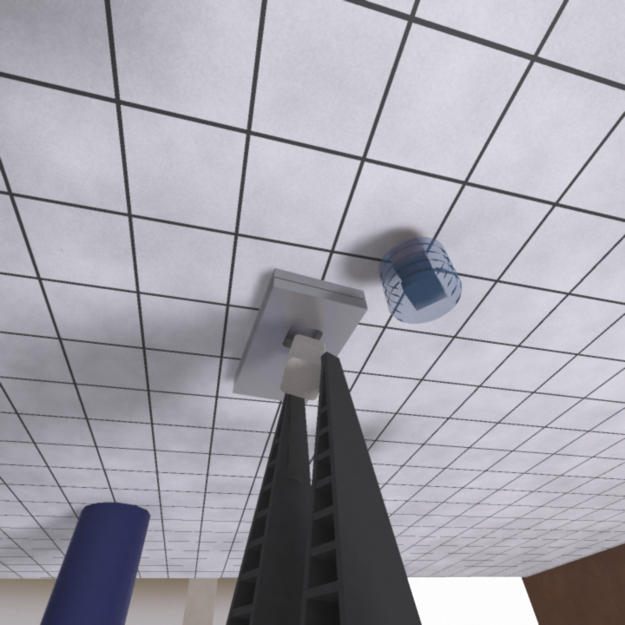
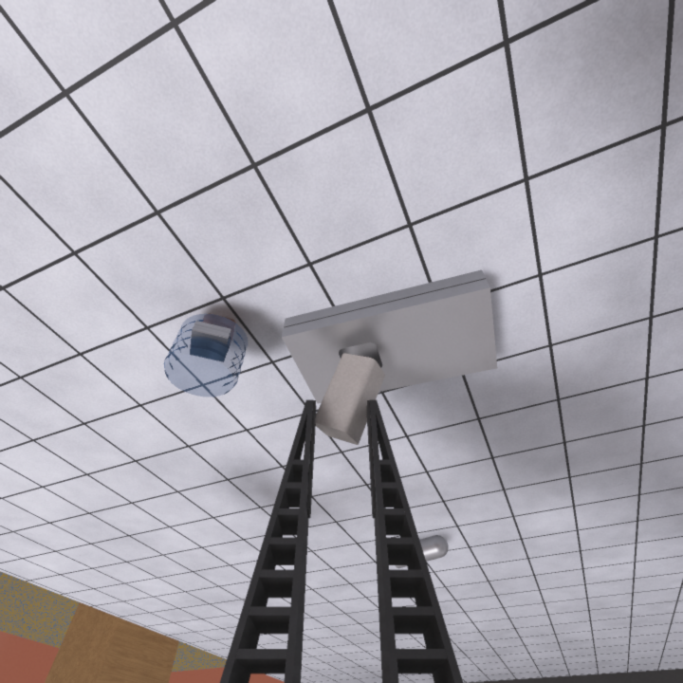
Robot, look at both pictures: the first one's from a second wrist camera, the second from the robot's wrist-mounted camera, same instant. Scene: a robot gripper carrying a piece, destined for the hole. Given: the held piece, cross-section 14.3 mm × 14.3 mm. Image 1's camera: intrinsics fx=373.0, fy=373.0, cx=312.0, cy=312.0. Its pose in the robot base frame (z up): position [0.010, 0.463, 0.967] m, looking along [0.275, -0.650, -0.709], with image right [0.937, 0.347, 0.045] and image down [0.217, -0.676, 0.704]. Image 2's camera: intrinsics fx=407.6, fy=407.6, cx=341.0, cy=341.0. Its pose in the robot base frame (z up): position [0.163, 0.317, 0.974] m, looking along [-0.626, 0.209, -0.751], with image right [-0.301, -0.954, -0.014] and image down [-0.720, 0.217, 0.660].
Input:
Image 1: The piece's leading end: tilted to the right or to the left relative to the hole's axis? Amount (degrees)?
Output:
4° right
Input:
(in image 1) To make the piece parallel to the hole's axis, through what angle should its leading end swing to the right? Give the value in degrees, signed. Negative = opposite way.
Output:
-4
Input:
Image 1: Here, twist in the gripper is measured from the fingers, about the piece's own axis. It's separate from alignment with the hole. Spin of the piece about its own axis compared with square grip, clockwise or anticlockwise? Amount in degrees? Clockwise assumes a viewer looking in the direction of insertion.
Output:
25° anticlockwise
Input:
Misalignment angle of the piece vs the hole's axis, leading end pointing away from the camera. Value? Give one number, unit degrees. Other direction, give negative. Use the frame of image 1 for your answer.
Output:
+31
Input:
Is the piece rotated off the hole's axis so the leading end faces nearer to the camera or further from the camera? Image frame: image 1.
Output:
further
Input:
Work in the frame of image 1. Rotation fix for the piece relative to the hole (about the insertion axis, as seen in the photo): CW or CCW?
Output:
CW
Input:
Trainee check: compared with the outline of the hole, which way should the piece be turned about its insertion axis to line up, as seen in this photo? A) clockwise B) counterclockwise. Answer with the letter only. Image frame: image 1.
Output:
A
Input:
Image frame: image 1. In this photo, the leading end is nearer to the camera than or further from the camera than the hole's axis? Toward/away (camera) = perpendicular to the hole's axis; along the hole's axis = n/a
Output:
further
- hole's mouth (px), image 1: (302, 338)
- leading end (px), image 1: (306, 352)
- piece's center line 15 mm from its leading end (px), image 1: (304, 365)
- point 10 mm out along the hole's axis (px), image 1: (303, 356)
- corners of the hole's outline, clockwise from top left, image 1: (291, 324), (324, 331), (312, 352), (281, 346)
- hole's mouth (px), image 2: (360, 359)
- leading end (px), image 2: (364, 364)
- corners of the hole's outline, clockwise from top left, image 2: (336, 349), (374, 341), (384, 368), (348, 375)
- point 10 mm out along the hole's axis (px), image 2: (361, 377)
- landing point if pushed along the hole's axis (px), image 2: (363, 354)
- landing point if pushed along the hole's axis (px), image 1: (305, 342)
